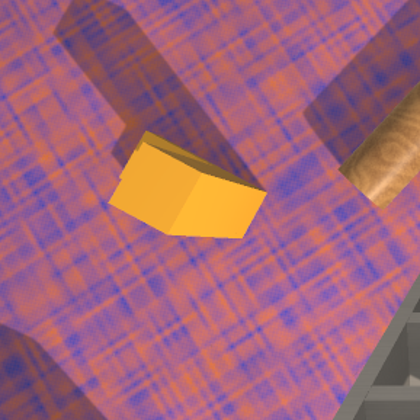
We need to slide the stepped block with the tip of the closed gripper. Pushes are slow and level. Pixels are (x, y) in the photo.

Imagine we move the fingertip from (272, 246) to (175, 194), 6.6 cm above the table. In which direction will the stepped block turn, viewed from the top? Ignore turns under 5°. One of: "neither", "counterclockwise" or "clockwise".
neither
